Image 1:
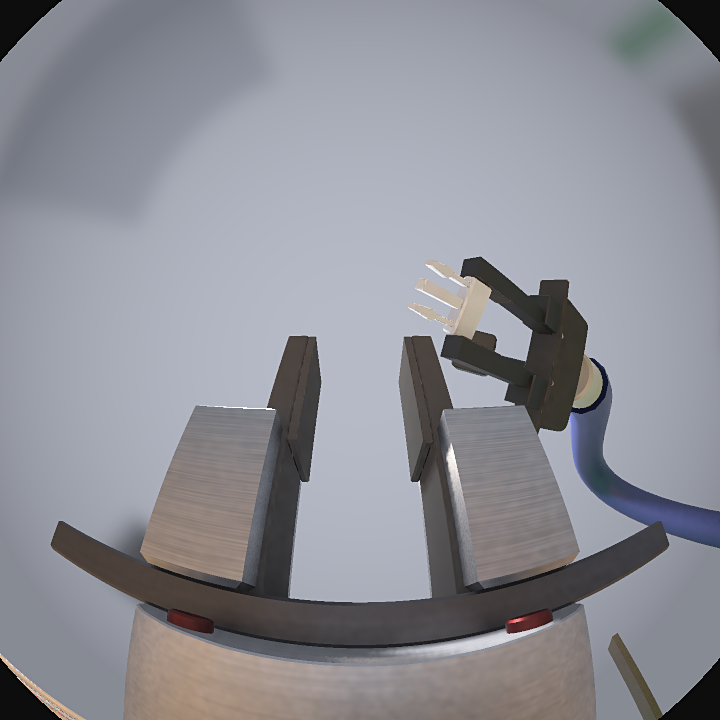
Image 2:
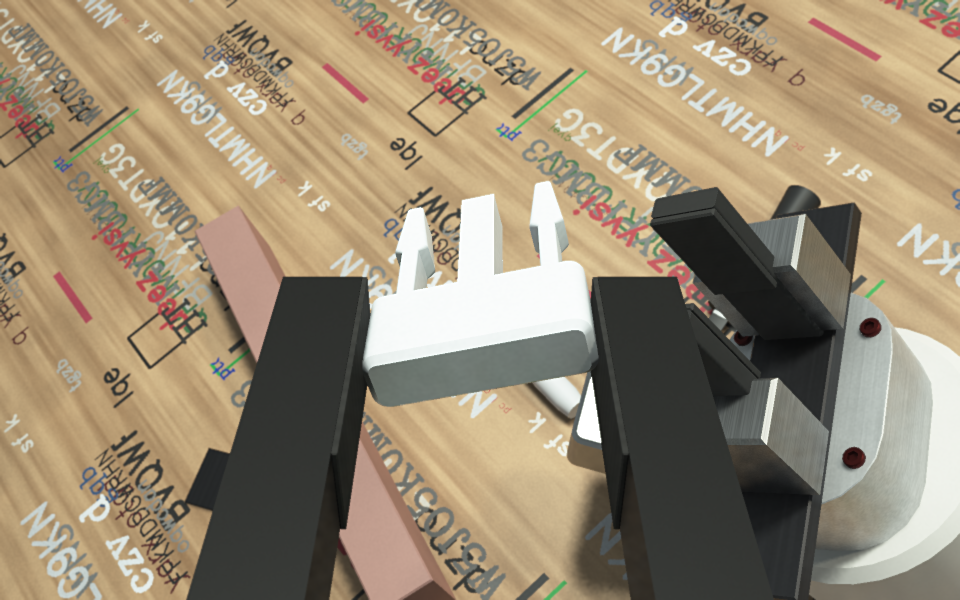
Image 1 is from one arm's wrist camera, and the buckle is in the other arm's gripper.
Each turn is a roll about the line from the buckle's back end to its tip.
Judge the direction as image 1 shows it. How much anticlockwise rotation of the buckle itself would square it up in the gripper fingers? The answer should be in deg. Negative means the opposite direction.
14
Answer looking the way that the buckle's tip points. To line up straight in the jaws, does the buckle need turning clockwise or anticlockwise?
clockwise
